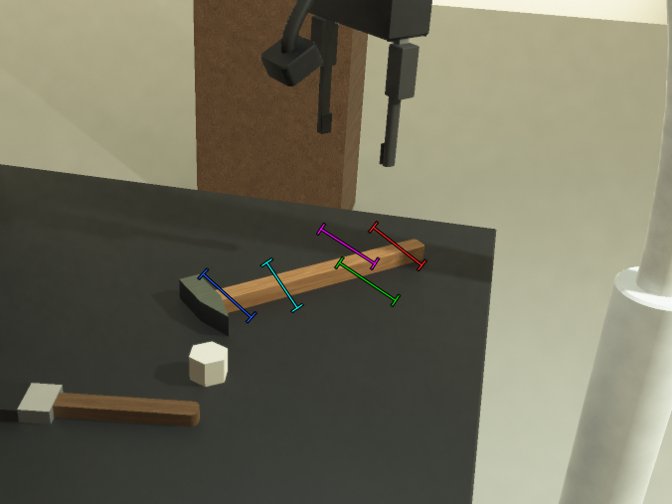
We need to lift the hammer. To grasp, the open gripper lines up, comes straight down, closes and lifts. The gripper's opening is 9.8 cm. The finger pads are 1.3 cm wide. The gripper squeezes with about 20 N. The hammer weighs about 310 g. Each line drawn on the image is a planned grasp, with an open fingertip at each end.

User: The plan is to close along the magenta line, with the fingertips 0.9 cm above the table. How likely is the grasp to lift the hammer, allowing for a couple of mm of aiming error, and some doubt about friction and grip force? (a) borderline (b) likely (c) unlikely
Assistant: c
